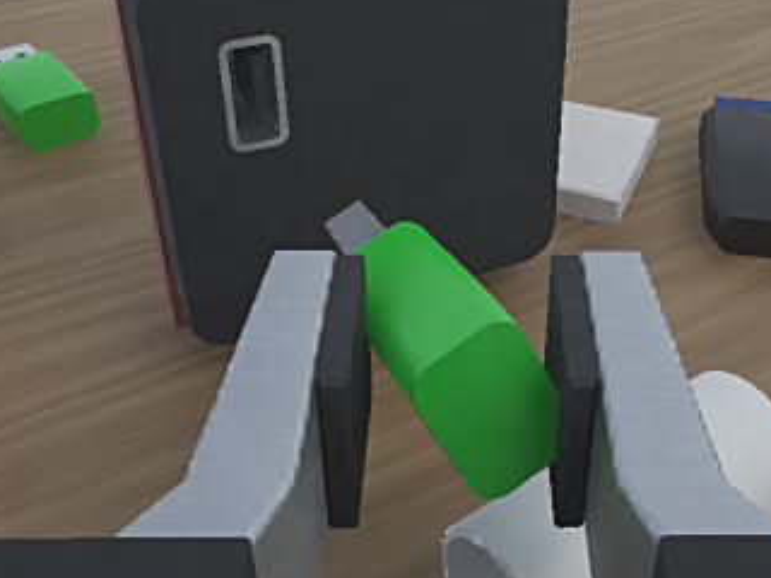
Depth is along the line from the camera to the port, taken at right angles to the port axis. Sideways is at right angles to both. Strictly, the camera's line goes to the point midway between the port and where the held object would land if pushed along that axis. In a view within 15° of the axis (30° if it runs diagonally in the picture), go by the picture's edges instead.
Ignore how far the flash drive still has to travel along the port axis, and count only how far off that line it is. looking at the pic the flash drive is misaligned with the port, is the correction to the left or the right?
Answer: to the left

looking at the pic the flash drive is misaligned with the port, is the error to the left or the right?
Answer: to the right

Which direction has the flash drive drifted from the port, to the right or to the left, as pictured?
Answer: It has drifted to the right.

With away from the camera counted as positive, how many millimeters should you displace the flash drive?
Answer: -10 mm

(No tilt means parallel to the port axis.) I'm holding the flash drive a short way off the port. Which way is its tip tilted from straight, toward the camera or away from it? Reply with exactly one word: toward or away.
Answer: away

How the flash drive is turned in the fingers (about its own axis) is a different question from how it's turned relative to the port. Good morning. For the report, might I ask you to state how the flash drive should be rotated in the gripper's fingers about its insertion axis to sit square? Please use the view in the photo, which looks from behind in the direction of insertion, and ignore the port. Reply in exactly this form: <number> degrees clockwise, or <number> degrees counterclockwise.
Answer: 29.1 degrees clockwise

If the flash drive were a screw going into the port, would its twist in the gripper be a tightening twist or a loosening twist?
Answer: It would be a loosening twist of 29.1 degrees.

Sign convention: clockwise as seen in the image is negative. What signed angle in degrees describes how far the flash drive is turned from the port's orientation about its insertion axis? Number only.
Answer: 22.9

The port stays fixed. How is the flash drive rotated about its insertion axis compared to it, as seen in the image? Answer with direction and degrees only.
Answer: counterclockwise 22.9 degrees
